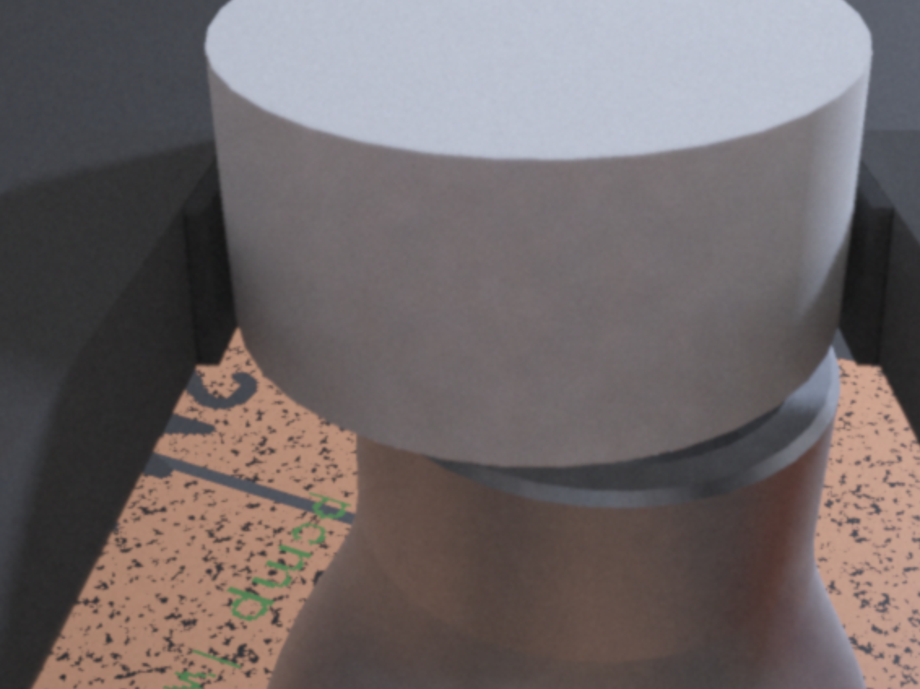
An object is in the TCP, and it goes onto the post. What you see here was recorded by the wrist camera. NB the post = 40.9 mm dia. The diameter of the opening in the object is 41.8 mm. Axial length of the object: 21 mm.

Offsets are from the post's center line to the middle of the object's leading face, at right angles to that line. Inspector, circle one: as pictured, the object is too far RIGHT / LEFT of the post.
Left

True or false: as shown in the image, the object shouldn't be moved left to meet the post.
True

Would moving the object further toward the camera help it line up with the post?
No

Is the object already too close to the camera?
Yes

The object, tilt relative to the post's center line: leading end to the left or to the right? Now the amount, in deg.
Right, 2°

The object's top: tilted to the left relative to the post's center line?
Yes

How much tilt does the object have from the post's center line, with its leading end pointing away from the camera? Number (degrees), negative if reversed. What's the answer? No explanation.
-1

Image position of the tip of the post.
(596, 339)

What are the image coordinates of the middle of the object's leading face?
(537, 285)

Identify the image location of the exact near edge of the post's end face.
(593, 490)

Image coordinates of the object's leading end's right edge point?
(834, 293)

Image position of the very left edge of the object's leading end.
(246, 276)

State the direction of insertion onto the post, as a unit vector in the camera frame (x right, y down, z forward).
[-0.04, 0.88, 0.47]

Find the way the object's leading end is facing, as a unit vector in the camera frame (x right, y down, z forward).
[0.00, 0.89, 0.46]

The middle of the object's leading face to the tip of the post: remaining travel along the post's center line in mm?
9.2 mm
